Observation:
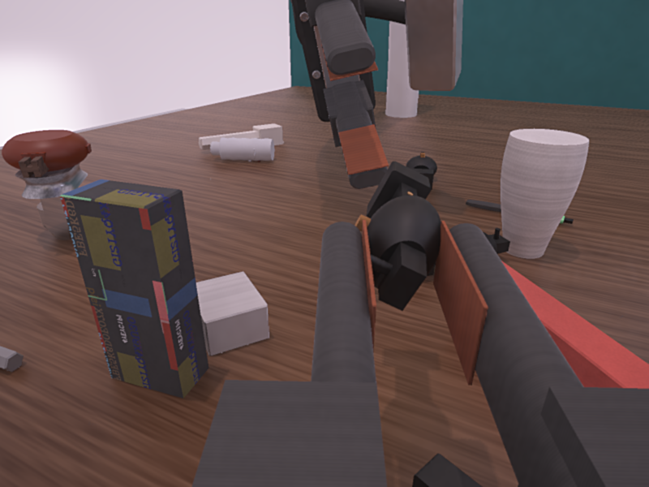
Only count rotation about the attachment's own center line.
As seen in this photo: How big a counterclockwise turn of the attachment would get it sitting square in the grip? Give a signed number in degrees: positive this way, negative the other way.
+25
